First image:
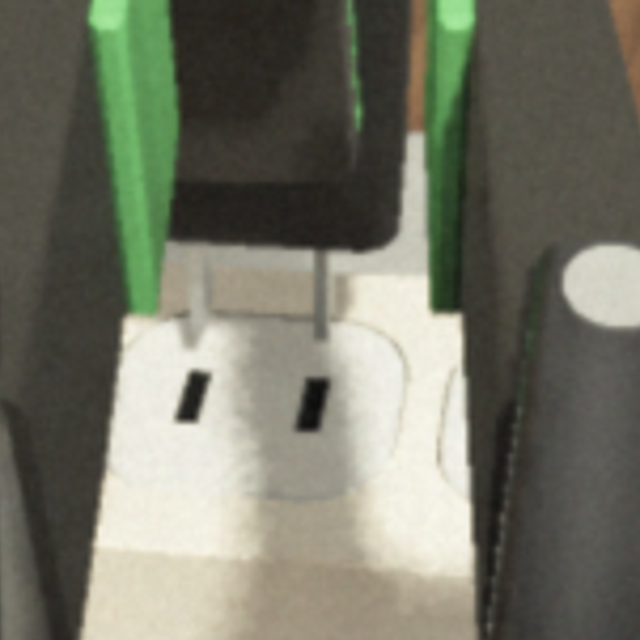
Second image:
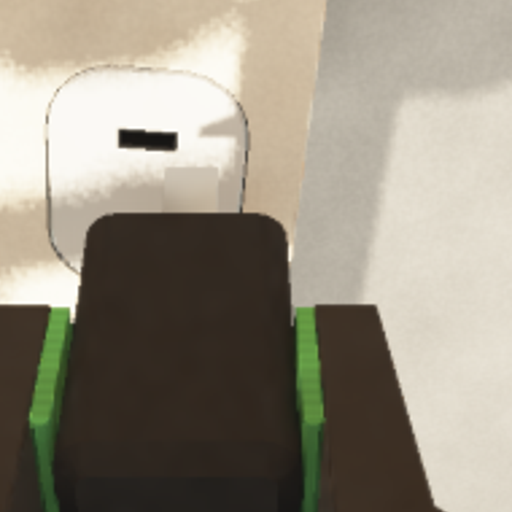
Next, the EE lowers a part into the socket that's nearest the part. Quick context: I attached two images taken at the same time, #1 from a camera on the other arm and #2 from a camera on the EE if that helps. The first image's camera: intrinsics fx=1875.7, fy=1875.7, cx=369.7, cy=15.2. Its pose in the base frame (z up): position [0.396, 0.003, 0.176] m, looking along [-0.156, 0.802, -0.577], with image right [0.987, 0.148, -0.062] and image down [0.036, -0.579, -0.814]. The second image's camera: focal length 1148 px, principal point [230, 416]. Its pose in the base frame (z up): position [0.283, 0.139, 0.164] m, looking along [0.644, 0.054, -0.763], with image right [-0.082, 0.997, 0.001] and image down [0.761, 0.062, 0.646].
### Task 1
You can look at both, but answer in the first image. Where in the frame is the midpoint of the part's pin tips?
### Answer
[263, 318]

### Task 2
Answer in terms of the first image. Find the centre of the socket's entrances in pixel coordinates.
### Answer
[252, 400]

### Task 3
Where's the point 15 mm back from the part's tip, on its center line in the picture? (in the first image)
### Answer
[261, 210]

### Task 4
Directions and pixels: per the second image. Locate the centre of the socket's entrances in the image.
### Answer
[145, 185]

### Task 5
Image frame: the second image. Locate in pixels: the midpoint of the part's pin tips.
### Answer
[192, 214]

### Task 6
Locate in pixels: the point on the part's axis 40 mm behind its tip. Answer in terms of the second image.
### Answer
[184, 447]

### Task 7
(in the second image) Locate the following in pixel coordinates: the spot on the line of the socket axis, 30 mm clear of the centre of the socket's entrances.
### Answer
[130, 322]

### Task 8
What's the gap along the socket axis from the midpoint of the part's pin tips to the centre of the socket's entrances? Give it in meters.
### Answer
0.0056 m

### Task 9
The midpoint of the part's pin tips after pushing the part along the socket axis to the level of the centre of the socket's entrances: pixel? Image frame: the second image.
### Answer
[194, 192]

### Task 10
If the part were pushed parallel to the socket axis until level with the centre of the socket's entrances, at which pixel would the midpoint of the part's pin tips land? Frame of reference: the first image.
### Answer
[268, 356]

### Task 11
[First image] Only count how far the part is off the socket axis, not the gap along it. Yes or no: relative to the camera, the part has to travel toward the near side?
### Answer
Yes

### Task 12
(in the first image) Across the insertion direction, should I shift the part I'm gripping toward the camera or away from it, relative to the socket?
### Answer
I should shift it toward the camera.

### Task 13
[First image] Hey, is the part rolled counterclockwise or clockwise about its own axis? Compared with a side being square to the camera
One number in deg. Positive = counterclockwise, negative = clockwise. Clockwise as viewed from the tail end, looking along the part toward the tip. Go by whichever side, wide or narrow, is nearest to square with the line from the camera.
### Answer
-7.3

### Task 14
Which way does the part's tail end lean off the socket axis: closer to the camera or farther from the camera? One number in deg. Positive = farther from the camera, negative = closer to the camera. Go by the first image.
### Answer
-0.9

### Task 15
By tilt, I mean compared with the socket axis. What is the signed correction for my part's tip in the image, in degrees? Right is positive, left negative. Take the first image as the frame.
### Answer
4.6°

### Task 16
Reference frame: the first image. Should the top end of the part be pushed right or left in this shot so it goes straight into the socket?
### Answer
Left.

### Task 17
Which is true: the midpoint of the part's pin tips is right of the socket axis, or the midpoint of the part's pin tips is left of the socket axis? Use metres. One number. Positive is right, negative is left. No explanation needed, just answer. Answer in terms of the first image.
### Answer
0.0022

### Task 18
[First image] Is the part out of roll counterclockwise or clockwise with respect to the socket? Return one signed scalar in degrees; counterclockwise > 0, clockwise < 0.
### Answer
4.7

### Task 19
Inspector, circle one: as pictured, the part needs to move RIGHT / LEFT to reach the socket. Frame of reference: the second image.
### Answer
Left

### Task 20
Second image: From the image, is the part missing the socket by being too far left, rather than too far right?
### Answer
No
